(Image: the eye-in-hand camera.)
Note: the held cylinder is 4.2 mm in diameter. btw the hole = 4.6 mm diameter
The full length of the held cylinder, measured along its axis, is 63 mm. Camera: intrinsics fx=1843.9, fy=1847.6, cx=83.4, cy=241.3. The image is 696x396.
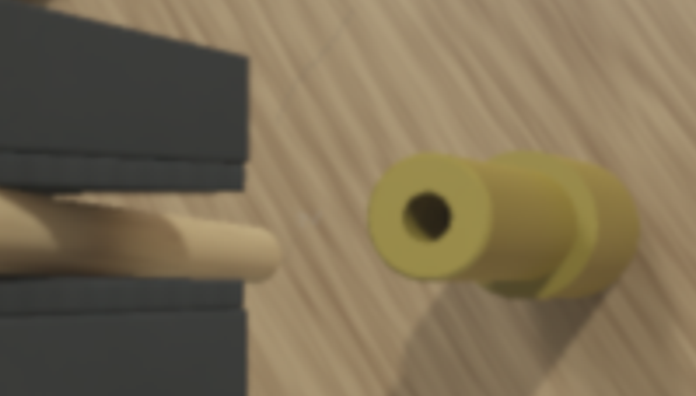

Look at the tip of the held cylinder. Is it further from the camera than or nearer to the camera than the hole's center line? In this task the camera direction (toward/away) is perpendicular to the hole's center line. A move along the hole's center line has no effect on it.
Further
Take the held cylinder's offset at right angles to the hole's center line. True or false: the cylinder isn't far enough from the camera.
False
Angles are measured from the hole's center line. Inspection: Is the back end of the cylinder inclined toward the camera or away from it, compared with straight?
The back end is inclined 9° toward the camera.
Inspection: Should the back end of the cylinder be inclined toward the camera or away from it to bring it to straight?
The back end should be inclined 9° away from the camera.
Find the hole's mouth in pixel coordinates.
(427, 217)
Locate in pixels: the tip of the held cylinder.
(253, 255)
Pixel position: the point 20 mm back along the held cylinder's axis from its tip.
(176, 248)
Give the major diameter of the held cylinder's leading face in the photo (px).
56
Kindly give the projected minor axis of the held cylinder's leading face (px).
54
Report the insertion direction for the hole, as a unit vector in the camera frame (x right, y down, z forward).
[0.48, 0.01, 0.88]
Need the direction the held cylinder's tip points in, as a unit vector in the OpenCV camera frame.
[0.34, 0.03, 0.94]
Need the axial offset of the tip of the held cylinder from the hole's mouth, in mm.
29.2
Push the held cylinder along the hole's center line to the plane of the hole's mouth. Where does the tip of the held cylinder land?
(382, 258)
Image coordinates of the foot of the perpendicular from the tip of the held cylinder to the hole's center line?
(304, 207)
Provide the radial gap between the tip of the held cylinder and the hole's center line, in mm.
5.5
